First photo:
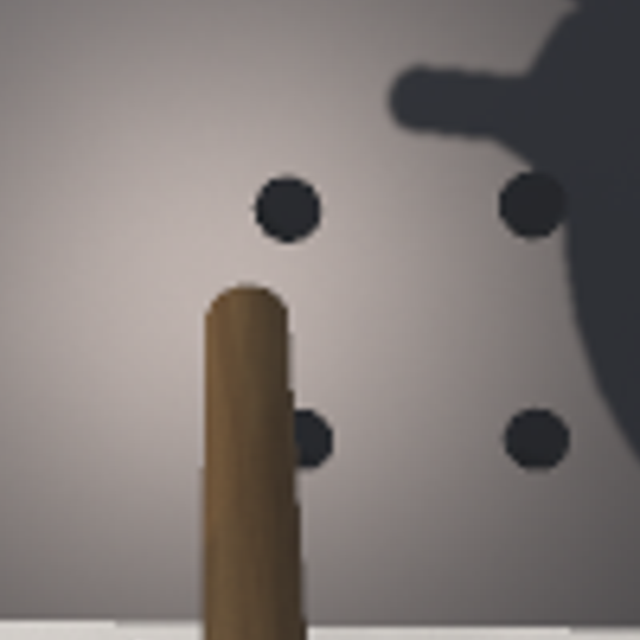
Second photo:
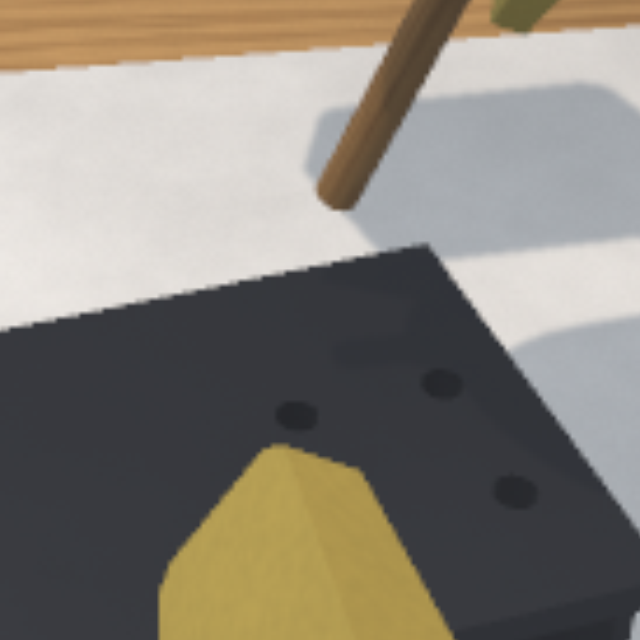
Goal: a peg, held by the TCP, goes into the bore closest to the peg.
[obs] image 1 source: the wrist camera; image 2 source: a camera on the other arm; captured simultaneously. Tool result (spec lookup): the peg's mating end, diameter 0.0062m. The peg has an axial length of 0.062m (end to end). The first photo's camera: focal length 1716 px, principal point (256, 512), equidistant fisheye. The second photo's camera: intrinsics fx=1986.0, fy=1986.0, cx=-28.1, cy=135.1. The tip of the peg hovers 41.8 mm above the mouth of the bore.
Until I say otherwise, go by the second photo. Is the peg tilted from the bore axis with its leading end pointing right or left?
left
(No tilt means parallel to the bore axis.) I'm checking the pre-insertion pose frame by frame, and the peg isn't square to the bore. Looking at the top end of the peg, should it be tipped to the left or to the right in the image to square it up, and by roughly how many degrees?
To the left, about 16°
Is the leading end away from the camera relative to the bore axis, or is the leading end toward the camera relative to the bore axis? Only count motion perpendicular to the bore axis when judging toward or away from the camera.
away
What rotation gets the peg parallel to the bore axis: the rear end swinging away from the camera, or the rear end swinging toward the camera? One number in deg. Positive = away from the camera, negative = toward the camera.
+12
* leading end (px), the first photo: (247, 320)
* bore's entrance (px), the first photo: (287, 209)
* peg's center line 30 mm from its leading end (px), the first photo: (252, 579)
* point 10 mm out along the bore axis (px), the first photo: (271, 231)
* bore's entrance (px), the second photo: (297, 416)
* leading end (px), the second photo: (336, 193)
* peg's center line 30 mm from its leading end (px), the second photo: (413, 51)
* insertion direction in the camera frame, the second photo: [0.04, 0.82, 0.58]
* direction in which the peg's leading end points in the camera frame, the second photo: [-0.19, 0.64, 0.75]
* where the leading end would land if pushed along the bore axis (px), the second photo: (318, 411)
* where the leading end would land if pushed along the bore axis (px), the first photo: (323, 210)
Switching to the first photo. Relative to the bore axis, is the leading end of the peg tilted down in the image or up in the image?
up
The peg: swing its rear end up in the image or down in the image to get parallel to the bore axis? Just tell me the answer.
up
